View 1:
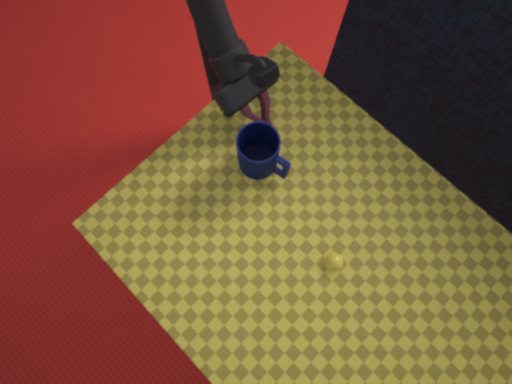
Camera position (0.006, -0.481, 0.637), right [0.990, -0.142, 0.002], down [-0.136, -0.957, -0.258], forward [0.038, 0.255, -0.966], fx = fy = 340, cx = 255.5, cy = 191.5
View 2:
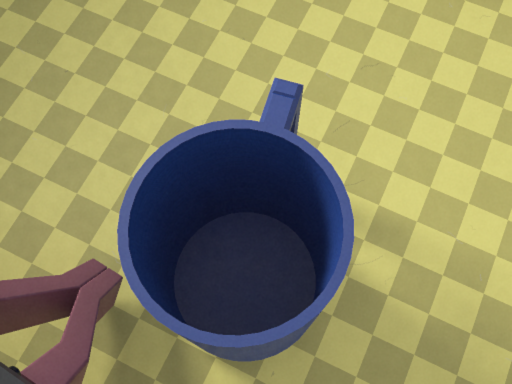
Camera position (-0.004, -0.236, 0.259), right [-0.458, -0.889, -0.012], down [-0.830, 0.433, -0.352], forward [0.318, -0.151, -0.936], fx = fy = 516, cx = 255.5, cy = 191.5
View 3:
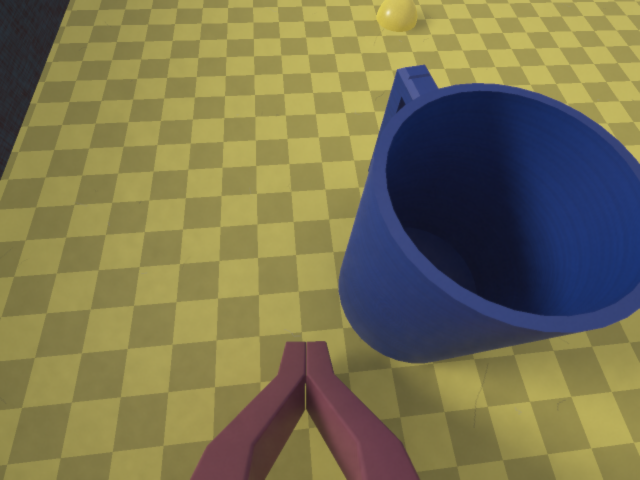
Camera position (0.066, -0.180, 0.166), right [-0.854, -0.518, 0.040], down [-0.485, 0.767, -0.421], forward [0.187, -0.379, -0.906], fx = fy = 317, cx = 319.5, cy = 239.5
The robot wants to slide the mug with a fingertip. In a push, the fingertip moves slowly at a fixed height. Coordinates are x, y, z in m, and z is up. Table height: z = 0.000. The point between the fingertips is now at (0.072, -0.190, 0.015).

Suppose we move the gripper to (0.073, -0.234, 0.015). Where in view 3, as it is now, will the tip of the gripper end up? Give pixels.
(351, 276)

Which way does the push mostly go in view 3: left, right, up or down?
up

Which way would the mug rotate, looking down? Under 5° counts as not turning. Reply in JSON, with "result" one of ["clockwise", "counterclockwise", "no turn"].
{"result": "clockwise"}
